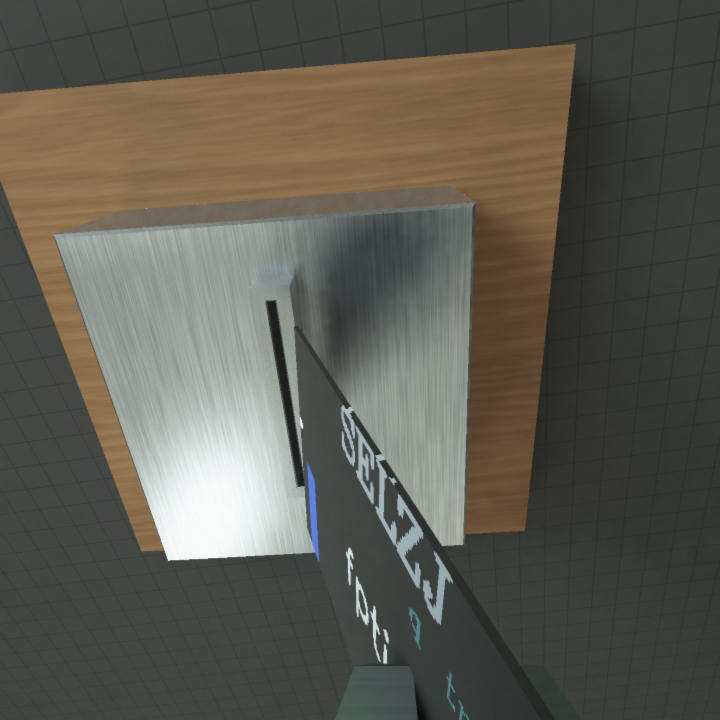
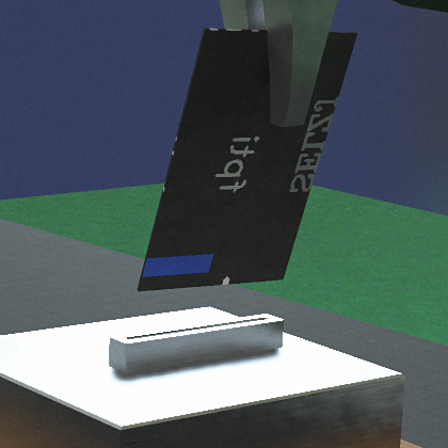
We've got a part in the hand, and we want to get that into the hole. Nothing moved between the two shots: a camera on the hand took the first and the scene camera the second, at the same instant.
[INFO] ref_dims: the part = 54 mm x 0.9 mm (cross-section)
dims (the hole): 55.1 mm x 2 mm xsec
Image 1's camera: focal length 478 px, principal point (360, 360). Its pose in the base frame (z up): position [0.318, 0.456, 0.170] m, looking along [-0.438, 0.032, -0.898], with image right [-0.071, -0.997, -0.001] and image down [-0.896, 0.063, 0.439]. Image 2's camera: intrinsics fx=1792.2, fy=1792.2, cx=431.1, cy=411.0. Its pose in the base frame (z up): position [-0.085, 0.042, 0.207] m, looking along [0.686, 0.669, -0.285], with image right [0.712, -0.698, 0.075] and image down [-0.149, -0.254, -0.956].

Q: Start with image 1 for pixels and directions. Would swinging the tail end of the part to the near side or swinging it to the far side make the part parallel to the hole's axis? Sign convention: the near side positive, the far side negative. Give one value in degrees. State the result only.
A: -6
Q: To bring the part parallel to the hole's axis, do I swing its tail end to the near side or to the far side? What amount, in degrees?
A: Far side, 6°
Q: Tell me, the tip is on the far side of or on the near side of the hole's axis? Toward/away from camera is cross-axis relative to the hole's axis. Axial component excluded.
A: Near side
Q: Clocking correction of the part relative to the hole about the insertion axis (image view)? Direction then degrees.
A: CCW 4 deg
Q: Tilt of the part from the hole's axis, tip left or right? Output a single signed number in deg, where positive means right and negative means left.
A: -18
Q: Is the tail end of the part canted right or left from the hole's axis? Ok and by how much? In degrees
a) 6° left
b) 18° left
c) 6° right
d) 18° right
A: d
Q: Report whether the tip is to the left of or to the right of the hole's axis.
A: Right
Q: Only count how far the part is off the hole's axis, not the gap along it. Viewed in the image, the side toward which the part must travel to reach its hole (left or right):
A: Left
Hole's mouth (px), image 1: (287, 403)
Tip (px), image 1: (302, 436)
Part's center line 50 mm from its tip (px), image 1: (385, 630)
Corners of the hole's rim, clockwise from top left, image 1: (266, 303), (275, 303), (304, 486), (297, 486)
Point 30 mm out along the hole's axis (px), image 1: (267, 482)
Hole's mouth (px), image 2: (199, 328)
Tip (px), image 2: (212, 285)
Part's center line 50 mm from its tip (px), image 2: (252, 142)
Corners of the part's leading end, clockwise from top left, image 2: (140, 290), (278, 279), (279, 280), (142, 291)
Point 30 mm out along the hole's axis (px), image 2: (203, 234)
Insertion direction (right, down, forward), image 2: [-0.07, 0.96, 0.29]
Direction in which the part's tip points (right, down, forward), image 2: [-0.30, 0.82, 0.49]
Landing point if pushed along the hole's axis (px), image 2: (210, 332)
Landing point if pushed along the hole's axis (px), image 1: (309, 402)
